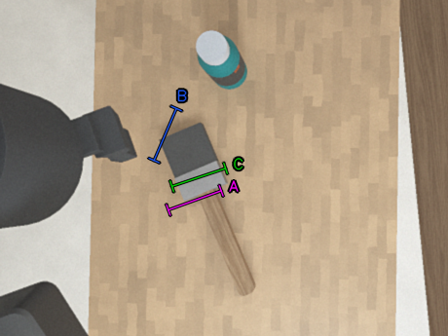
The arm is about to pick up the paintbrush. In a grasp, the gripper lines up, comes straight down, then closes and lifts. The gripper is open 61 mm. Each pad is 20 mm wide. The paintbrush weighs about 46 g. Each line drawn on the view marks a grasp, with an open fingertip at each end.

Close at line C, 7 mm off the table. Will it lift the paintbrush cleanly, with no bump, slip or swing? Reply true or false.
true
